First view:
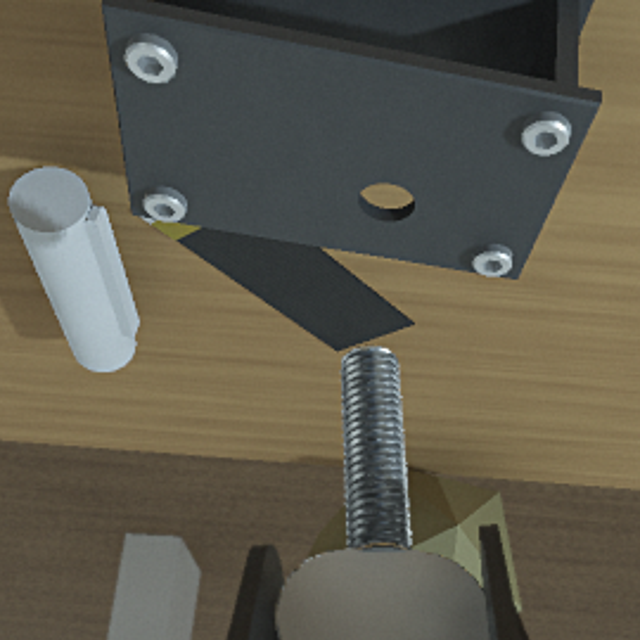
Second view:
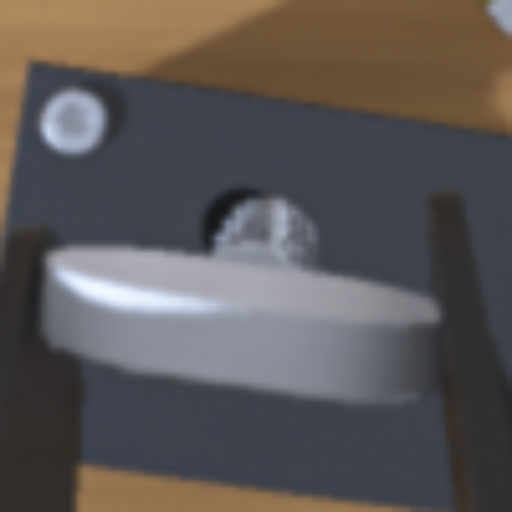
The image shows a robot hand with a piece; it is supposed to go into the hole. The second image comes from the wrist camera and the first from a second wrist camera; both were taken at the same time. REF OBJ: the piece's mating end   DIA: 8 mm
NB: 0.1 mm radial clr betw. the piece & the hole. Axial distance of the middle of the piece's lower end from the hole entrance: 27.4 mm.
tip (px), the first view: (369, 362)
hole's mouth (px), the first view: (386, 203)
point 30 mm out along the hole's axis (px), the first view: (368, 386)
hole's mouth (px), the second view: (243, 229)
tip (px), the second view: (269, 244)
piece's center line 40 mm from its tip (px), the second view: (242, 325)
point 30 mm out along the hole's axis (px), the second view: (271, 220)
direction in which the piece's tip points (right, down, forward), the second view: [0.02, -0.13, 0.99]
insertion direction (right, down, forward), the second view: [-0.11, 0.01, 0.99]
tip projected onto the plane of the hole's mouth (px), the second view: (243, 249)
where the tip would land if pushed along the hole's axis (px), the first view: (386, 194)
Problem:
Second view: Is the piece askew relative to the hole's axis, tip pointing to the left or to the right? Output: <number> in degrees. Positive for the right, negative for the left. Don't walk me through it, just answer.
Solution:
8
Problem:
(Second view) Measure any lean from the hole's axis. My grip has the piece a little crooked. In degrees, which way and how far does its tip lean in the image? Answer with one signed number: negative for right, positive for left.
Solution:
-8°
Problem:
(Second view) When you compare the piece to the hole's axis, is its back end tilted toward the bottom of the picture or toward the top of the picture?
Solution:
down
